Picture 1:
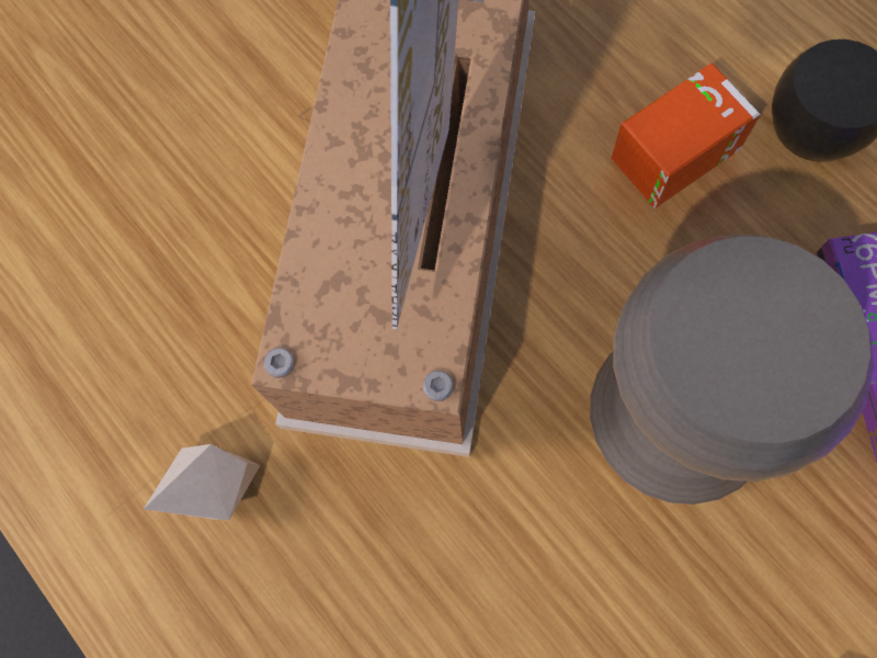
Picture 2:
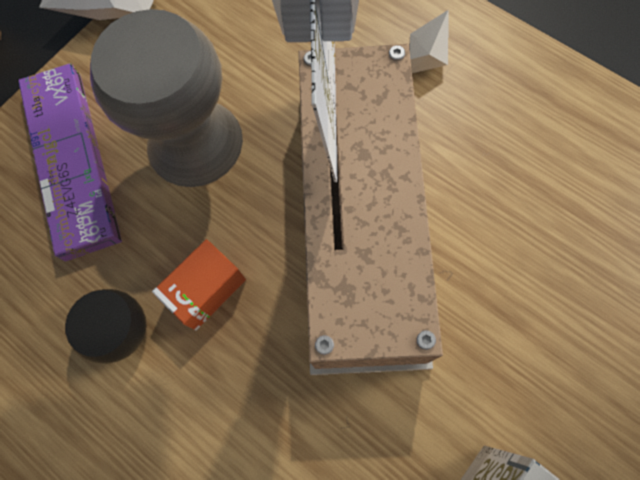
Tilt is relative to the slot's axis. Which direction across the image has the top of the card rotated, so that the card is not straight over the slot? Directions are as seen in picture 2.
Left
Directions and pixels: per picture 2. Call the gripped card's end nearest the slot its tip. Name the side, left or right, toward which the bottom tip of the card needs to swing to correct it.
left
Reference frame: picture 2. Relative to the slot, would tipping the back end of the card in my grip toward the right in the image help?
Yes
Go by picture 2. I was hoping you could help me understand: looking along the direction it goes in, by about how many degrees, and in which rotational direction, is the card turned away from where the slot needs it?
3° clockwise
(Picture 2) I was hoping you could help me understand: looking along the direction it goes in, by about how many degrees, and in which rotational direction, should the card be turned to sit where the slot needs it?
3° counterclockwise
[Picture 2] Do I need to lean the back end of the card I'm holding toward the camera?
No.
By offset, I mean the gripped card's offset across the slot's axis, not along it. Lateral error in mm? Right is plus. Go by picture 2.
1 mm
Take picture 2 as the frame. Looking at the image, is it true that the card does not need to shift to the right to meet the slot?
Yes
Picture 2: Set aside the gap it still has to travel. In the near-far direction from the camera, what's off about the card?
It's too far from the camera.
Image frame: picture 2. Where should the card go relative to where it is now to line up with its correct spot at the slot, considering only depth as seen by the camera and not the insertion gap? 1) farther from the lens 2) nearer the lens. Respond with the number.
2
